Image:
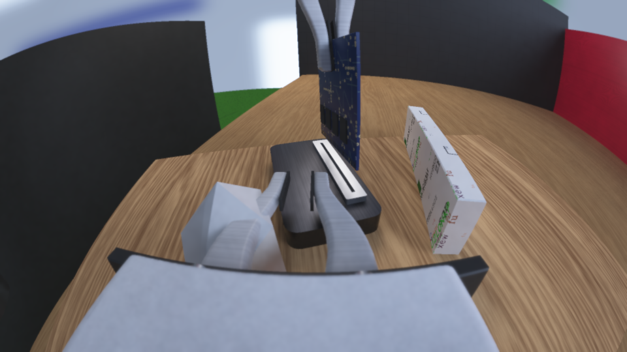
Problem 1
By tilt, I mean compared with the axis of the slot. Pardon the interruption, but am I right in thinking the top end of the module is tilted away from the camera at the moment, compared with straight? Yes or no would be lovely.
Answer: Yes

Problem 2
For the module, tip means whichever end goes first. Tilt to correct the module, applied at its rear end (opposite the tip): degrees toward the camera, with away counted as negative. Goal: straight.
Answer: 5°

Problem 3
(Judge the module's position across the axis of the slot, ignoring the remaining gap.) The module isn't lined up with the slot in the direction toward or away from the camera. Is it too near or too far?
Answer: Too near

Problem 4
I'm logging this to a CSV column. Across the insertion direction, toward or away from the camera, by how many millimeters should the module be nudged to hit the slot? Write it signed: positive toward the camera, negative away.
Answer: -3

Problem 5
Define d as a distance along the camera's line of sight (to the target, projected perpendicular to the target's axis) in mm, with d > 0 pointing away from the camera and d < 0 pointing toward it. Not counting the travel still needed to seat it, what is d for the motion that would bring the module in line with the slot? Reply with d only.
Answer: 3
